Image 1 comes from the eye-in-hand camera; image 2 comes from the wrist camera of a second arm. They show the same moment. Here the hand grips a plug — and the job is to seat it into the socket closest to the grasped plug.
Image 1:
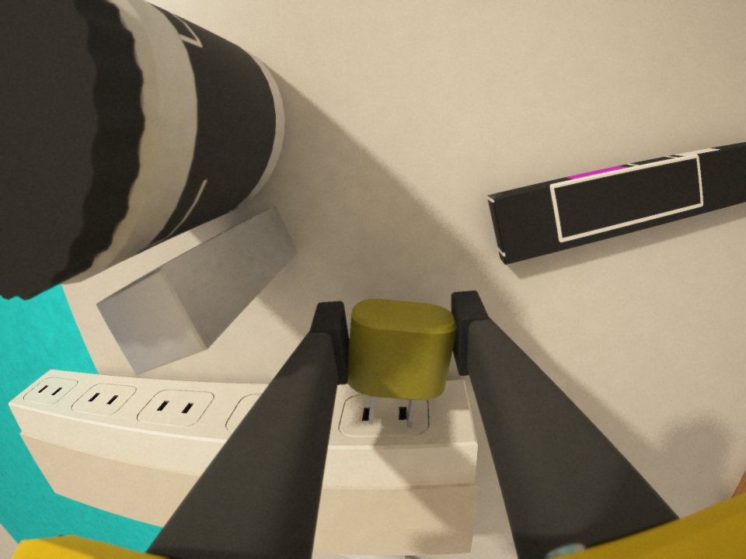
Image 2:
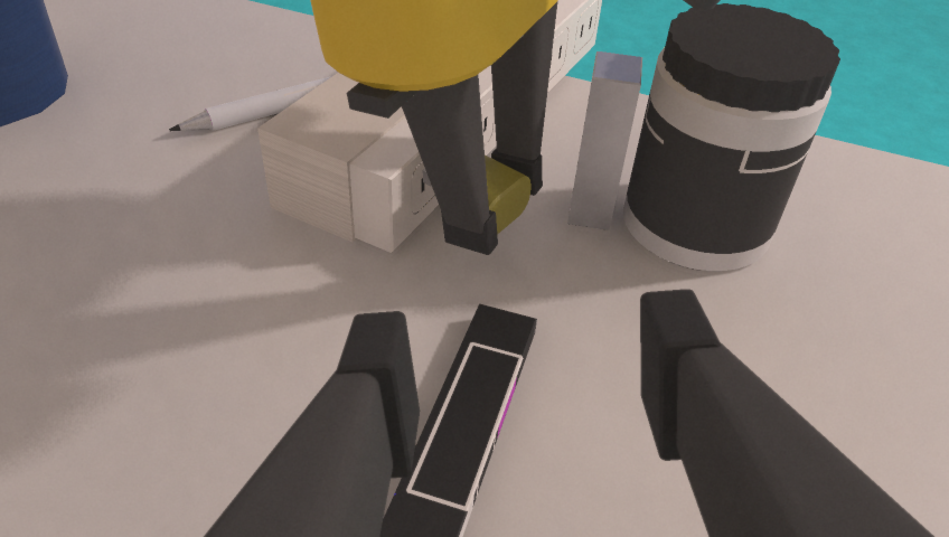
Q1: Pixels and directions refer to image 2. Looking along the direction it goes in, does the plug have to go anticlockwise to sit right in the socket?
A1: No

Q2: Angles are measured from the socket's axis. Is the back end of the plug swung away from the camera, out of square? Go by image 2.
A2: No

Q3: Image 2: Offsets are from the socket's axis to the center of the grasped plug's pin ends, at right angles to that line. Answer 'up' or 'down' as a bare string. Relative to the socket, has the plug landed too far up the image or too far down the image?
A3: up

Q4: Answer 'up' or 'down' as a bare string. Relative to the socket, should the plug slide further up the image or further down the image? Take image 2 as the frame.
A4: down

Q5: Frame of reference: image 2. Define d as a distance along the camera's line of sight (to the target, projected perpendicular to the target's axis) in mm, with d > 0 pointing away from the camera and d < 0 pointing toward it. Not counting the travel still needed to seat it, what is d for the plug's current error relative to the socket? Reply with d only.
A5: -6.5

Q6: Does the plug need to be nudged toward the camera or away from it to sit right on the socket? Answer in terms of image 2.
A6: Away from it

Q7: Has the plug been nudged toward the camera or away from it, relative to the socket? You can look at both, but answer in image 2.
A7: Toward it

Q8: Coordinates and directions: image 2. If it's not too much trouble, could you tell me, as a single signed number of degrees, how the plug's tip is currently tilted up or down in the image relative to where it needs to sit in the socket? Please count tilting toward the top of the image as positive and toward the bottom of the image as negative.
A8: +7°

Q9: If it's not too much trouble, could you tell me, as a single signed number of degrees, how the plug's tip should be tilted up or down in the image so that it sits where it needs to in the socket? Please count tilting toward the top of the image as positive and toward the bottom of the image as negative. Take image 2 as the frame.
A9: -7°
